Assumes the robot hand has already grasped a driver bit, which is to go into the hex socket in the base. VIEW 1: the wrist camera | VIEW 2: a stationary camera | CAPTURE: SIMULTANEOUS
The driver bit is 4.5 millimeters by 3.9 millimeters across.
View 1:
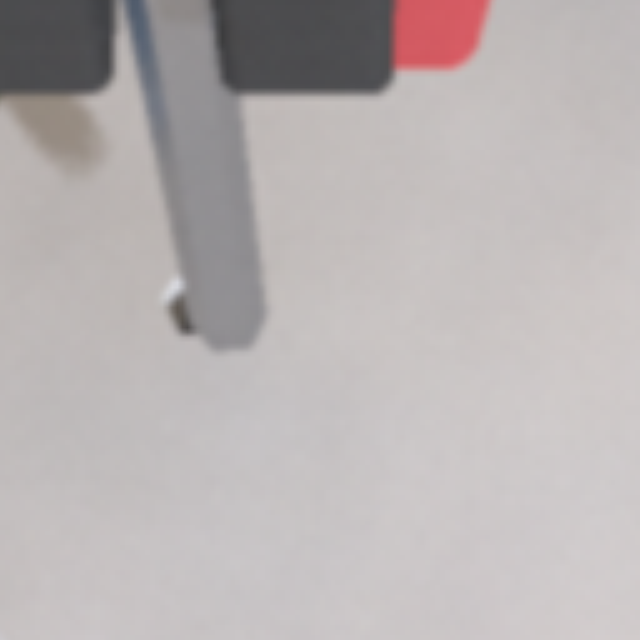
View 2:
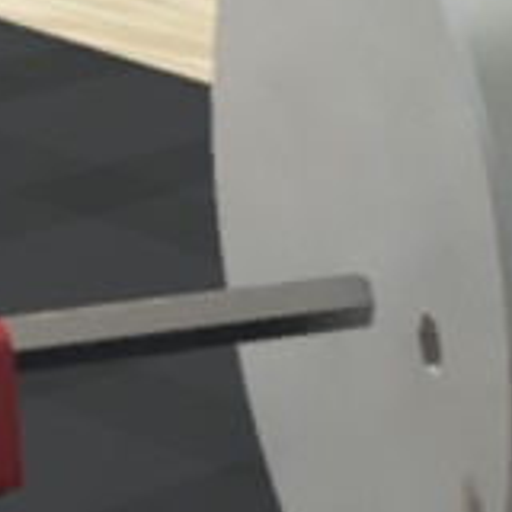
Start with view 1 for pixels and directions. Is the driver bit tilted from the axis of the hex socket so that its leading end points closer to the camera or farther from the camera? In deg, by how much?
closer, 0.1°
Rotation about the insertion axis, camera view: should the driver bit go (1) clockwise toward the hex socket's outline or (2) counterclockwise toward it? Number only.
1
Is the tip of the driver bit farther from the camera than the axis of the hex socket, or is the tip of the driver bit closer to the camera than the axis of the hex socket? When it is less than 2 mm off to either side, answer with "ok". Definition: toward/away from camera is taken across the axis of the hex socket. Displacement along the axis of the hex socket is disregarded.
closer
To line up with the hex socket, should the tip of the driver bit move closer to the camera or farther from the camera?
farther
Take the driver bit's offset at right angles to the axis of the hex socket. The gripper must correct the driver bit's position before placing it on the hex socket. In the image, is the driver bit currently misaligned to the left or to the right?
To the right
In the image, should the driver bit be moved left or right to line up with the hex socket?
Left
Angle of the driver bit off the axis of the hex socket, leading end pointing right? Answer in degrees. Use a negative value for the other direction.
0.2
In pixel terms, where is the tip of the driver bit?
(229, 322)
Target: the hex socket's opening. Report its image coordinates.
(204, 301)
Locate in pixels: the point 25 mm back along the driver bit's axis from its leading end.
(184, 53)
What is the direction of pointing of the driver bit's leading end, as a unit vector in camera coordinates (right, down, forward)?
[0.00, 0.27, 0.96]
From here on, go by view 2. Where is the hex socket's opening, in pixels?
(430, 344)
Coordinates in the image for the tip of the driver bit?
(366, 299)
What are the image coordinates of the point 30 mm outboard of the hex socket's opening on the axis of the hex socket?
(46, 395)
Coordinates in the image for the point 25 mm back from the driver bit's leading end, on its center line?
(45, 340)
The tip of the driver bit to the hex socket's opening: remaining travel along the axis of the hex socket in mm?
4 mm
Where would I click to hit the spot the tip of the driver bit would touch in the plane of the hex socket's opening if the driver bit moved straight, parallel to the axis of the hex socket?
(419, 292)
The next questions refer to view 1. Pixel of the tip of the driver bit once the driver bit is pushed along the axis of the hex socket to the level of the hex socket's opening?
(234, 356)
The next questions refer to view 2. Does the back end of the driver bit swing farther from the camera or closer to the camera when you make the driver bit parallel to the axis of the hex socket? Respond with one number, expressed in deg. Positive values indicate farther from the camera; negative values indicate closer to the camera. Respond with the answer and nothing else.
0.2
